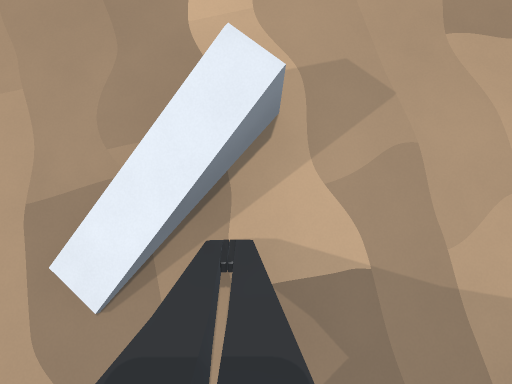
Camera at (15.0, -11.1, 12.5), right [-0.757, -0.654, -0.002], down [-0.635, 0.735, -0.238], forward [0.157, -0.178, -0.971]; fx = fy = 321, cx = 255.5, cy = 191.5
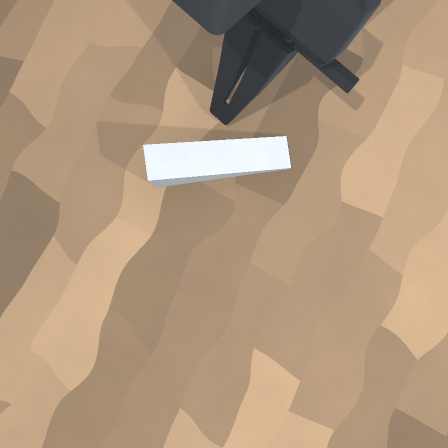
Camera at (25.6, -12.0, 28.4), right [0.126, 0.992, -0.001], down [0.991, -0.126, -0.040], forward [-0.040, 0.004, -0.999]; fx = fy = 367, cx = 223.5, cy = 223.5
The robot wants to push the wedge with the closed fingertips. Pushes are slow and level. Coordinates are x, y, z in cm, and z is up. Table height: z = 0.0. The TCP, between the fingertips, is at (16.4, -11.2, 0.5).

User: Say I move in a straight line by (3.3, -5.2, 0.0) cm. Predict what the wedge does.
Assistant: It slides, and turns counterclockwise by about 15° (seen from above).

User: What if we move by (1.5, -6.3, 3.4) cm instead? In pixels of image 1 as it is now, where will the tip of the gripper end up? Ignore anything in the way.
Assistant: (320, 48)
